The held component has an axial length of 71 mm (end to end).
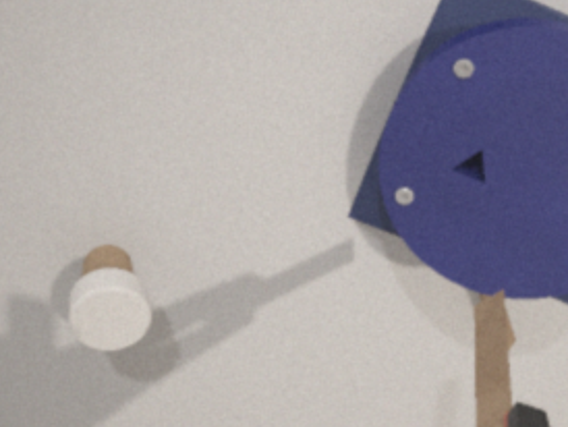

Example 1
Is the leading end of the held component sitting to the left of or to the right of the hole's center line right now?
Right
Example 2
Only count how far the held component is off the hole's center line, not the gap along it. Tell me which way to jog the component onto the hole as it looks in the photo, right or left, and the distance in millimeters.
Left, 6 millimeters
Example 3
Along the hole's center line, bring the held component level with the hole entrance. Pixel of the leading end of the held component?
(492, 246)
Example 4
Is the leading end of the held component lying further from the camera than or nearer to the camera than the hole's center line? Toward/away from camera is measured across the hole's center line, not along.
Further
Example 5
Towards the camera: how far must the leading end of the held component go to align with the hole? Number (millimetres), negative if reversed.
30
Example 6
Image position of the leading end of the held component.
(494, 304)
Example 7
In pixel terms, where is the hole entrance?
(472, 167)
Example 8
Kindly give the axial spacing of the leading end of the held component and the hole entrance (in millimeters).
36
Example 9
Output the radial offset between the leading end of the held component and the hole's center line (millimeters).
31
